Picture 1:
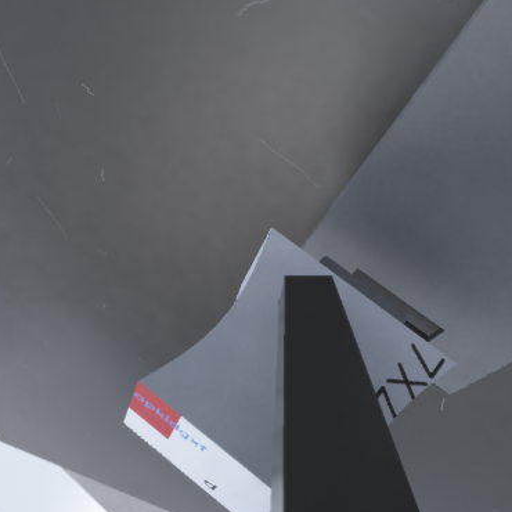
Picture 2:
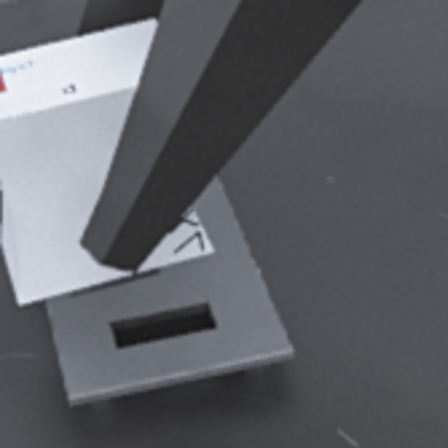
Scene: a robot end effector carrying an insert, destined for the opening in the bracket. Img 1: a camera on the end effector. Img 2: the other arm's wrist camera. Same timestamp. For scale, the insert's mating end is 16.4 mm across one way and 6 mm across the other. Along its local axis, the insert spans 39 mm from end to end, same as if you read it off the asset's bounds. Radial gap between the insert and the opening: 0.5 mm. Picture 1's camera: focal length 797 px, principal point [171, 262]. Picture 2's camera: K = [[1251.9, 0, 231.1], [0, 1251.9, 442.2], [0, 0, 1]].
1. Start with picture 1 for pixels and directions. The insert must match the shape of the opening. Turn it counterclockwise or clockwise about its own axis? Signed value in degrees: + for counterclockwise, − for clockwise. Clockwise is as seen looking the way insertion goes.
-2.7

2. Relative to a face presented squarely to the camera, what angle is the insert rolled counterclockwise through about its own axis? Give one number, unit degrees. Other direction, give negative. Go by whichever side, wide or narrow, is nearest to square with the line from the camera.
-1.8

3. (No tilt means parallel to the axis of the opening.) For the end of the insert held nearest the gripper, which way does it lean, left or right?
left

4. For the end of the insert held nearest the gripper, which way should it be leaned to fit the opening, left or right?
right

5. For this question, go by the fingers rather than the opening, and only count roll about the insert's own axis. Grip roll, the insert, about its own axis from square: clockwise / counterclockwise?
clockwise

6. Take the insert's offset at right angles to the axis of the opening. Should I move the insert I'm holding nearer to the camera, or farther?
I should move it farther.

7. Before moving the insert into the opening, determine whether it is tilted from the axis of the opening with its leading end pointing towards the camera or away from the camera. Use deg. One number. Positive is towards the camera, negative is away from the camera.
-2.1

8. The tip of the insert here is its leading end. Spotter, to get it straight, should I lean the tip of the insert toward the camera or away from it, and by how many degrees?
Toward the camera, 2.1°
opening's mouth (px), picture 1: [391, 307]
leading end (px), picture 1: [360, 292]
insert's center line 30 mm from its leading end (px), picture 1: [257, 430]
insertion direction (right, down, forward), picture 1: [0.58, -0.70, 0.43]
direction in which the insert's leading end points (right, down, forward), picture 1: [0.61, -0.66, 0.45]
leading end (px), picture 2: [112, 276]
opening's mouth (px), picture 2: [163, 325]
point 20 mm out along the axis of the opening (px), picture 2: [150, 230]
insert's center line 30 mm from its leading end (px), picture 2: [77, 123]
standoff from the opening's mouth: 6.3 mm
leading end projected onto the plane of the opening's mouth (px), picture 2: [116, 305]
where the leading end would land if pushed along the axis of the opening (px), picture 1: [378, 265]

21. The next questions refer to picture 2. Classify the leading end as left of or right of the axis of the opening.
left

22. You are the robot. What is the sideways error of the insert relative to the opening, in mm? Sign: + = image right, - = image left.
-7.5 mm

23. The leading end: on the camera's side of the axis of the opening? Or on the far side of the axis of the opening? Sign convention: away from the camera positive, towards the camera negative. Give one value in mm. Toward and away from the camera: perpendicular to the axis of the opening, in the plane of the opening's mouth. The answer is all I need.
7.4

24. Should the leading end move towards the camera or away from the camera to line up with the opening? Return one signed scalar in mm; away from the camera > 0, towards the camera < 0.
-7.4

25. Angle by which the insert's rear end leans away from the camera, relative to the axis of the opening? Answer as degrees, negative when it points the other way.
1.5

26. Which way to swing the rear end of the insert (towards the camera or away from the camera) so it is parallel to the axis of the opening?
towards
